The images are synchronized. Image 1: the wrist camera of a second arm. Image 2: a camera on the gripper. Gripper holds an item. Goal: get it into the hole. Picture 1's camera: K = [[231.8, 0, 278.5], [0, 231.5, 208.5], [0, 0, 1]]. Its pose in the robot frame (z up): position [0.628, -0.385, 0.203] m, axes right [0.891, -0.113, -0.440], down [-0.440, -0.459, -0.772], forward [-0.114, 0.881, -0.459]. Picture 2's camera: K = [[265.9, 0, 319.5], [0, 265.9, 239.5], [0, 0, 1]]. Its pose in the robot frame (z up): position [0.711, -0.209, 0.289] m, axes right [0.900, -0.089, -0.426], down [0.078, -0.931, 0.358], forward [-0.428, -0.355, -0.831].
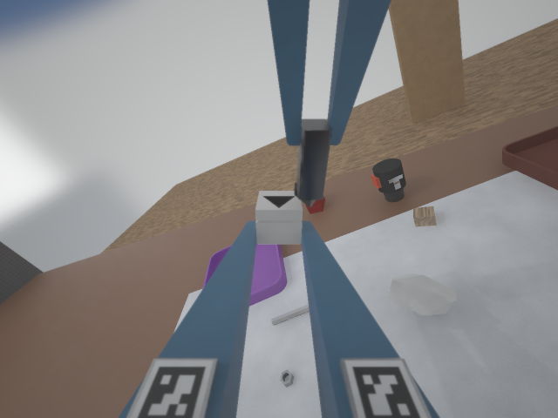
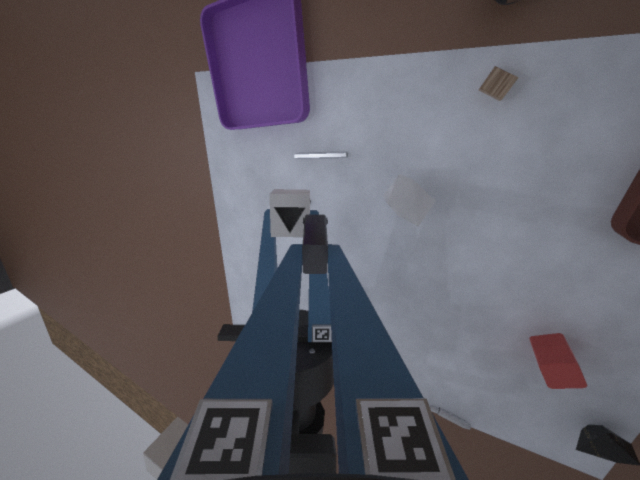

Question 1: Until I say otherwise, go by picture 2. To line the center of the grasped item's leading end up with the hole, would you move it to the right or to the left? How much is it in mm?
left, 17 mm

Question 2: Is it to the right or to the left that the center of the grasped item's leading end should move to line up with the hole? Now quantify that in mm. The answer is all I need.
left, 17 mm

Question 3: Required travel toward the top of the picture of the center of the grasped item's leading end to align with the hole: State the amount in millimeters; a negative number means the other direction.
+5

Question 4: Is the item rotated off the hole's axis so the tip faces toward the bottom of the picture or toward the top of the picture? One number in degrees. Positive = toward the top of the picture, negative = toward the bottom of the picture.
+11

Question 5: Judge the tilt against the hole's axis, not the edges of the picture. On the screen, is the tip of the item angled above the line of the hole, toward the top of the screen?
Yes
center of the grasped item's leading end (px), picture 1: (308, 199)
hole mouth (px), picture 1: (279, 199)
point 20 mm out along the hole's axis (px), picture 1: (279, 167)
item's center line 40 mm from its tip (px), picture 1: (314, 132)
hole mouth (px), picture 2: (289, 216)
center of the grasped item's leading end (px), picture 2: (315, 223)
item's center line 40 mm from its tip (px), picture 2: (315, 255)
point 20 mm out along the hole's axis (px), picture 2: (286, 223)
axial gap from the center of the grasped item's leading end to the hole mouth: 2 mm
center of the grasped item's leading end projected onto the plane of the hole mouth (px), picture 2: (315, 222)
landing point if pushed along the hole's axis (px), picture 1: (308, 202)
